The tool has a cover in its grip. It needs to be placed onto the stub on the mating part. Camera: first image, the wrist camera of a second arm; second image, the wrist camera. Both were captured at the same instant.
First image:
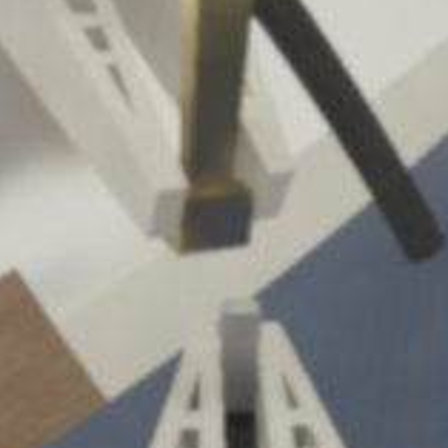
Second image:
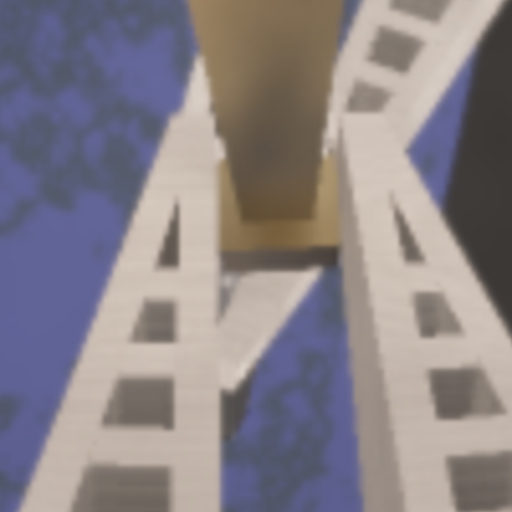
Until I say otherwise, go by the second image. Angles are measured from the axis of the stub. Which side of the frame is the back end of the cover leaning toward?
Left
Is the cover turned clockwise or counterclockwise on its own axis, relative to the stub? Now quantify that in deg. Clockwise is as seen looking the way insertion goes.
Counterclockwise, 24 degrees
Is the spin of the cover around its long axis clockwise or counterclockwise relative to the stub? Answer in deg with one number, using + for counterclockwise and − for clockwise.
24
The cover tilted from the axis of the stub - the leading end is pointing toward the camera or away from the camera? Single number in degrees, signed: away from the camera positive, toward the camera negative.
-1
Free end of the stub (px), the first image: (240, 301)
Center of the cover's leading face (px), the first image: (201, 239)
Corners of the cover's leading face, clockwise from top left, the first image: (152, 231), (222, 223), (251, 247), (176, 257)
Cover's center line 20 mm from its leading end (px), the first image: (211, 95)
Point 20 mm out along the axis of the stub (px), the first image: (243, 171)
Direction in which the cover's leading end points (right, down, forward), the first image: [-0.06, 0.98, 0.17]
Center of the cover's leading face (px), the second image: (278, 228)
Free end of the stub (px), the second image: (210, 260)
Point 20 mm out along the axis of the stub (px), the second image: (210, 203)
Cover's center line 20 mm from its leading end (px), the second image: (274, 155)
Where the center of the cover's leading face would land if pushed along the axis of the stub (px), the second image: (272, 258)
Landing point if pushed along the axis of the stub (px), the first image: (200, 310)
